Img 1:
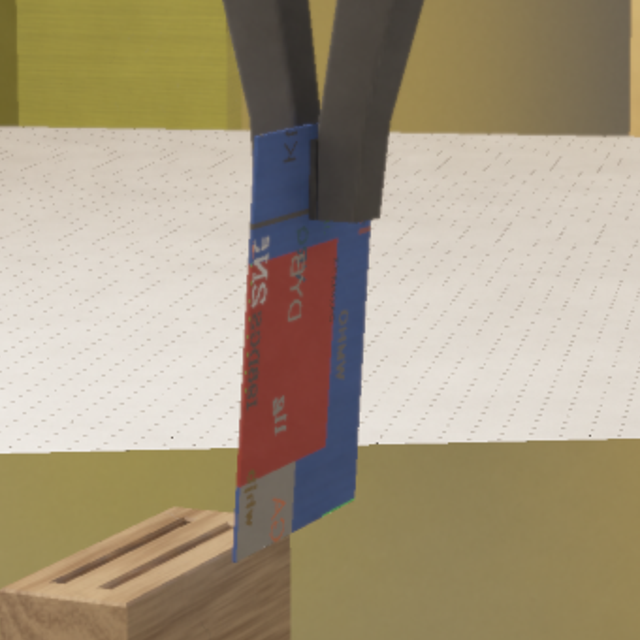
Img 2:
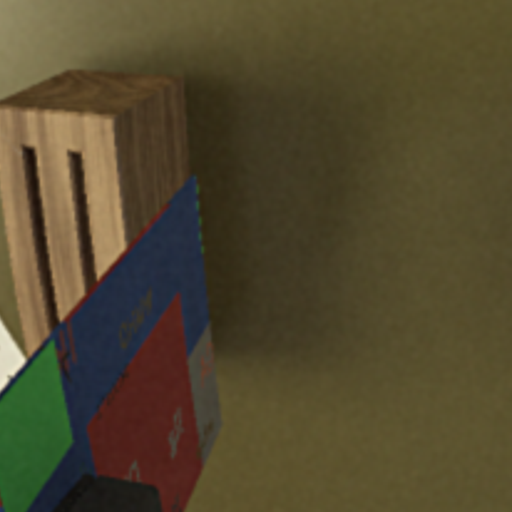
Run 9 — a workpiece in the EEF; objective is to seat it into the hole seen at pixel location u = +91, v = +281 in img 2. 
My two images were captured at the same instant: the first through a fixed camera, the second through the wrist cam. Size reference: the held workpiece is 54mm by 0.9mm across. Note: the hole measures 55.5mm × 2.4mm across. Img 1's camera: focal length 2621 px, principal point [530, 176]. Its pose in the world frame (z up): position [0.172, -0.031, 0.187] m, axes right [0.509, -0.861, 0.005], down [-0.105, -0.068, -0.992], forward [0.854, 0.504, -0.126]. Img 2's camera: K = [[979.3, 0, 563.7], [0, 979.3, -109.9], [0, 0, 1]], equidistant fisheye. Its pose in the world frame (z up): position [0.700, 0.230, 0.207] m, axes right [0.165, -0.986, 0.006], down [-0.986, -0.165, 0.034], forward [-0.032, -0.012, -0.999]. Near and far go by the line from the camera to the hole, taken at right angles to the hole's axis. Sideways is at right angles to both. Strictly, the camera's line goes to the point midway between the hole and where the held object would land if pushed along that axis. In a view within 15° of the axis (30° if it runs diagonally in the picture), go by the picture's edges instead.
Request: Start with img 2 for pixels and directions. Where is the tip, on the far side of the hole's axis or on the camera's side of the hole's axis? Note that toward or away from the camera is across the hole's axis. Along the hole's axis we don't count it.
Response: camera's side

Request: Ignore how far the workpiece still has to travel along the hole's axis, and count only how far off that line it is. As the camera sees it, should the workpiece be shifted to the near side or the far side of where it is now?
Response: the far side

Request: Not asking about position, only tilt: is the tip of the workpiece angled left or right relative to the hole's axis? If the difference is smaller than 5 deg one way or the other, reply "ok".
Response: ok

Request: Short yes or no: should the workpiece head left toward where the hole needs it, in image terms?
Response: Yes

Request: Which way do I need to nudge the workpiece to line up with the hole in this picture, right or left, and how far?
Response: Left, 19.9 mm

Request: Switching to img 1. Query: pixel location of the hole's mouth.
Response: [172, 554]

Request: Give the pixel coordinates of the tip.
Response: [296, 530]

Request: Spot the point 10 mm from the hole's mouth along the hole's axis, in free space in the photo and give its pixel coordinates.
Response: [171, 508]

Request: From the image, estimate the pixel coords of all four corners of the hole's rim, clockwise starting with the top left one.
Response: [100, 587], [228, 522], [238, 523], [110, 588]

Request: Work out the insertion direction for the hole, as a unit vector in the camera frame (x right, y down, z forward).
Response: [-0.01, 0.99, 0.13]

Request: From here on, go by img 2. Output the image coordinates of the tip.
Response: [206, 307]

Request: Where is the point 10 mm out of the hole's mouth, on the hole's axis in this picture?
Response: [69, 300]

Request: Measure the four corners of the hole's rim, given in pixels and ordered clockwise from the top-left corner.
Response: [70, 152], [80, 153], [115, 396], [105, 394]

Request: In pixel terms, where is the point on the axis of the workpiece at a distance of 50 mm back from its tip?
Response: [120, 450]

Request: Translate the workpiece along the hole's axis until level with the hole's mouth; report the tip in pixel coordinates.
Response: [218, 290]

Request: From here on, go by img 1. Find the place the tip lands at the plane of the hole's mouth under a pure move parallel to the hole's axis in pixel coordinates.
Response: [296, 566]

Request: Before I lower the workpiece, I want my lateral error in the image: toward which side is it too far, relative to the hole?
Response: The right.

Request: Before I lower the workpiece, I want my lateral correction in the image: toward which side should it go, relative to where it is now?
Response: The left.
